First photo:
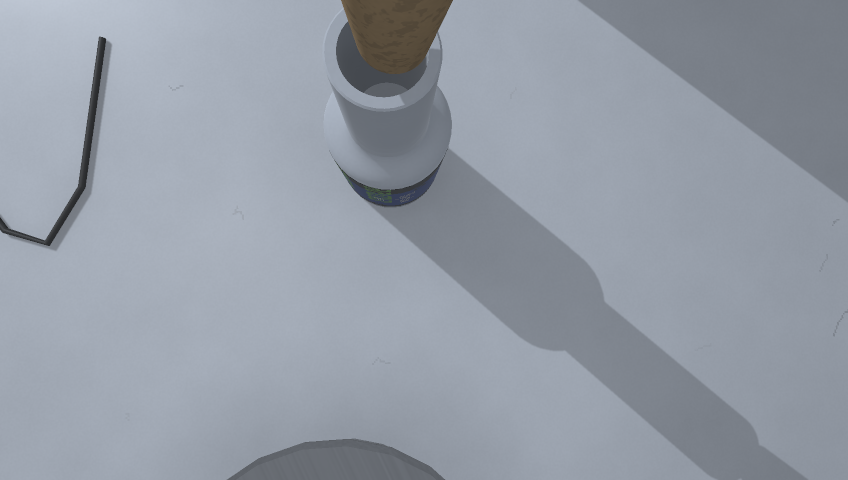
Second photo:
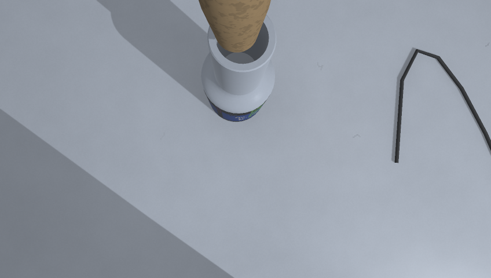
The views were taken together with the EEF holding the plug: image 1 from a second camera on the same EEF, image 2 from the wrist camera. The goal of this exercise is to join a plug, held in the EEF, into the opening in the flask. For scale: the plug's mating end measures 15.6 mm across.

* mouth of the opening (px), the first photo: (382, 51)
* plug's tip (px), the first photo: (393, 37)
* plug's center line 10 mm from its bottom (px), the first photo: (394, 5)
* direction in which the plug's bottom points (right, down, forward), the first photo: [-0.09, 0.05, 0.99]
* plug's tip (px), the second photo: (236, 31)
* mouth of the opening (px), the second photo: (242, 37)
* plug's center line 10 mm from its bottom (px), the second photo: (235, 13)
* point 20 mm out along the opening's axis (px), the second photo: (245, 2)
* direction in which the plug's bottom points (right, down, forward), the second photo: [-0.02, 0.06, 1.00]
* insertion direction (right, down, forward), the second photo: [-0.05, 0.05, 1.00]
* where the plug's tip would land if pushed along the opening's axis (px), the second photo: (236, 38)
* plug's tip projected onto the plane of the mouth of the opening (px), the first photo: (393, 50)

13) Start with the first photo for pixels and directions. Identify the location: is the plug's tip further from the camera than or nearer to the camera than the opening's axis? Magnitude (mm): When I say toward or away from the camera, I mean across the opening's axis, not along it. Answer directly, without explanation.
further, 0.2 mm

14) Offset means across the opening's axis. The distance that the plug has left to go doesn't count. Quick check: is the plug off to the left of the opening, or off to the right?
It's off to the right.

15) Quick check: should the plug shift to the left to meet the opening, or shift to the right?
It should shift to the left.

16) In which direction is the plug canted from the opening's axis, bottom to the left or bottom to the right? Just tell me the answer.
left

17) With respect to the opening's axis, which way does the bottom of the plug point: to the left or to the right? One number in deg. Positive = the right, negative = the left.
-2.1

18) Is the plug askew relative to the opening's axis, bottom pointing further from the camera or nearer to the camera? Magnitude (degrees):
further, 0.6 degrees
